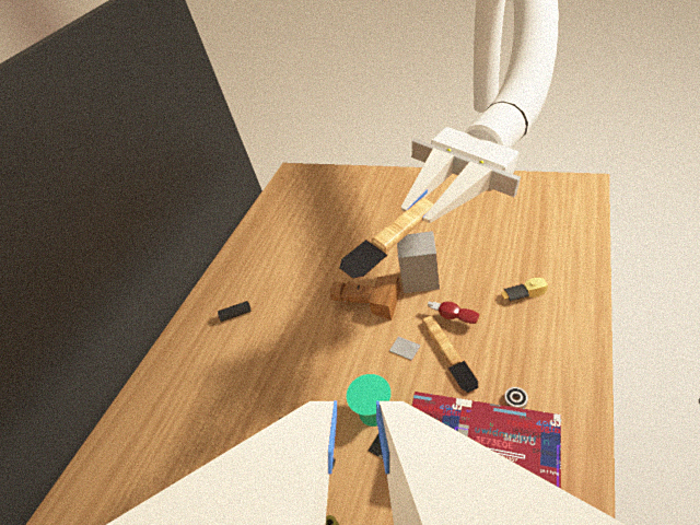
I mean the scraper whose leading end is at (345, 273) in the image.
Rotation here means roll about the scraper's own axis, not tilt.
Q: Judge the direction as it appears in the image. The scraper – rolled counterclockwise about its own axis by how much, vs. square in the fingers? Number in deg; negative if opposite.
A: -10.9
